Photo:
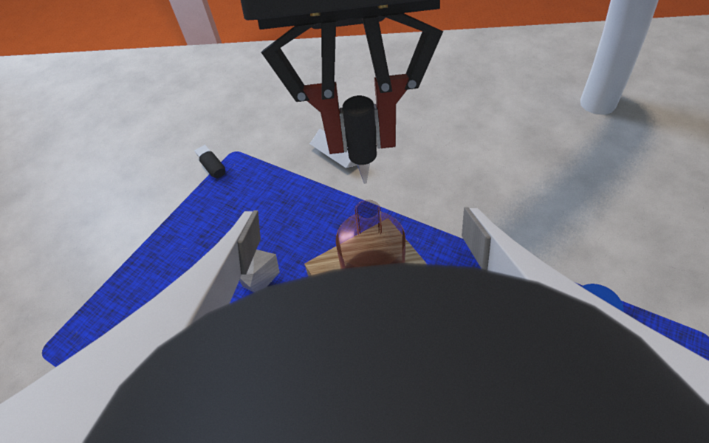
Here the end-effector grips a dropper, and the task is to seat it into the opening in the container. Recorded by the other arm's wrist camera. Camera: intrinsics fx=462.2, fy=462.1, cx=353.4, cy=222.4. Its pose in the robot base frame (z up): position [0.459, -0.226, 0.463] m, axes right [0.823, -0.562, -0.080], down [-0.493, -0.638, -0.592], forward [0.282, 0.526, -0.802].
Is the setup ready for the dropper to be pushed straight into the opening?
Yes. It's lined up and straight, so slide it straight in.

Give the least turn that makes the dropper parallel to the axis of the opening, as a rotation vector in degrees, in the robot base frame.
[0, 0, 0]

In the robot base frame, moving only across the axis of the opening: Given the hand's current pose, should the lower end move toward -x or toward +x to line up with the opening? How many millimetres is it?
-x, 0.4 mm

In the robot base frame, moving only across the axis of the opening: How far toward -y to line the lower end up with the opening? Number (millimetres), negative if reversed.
0.7

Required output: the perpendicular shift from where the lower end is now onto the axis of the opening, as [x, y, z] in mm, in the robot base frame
[-0.4, -0.7, 0.0]
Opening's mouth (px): (367,209)
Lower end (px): (365,182)
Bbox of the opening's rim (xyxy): [356, 201, 378, 218]
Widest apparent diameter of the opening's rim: 22 px
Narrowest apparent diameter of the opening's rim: 17 px
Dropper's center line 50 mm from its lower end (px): (360,126)
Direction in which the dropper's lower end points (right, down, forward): [0.08, 0.59, 0.80]
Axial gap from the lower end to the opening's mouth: 28.6 mm
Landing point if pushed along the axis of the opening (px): (367,208)
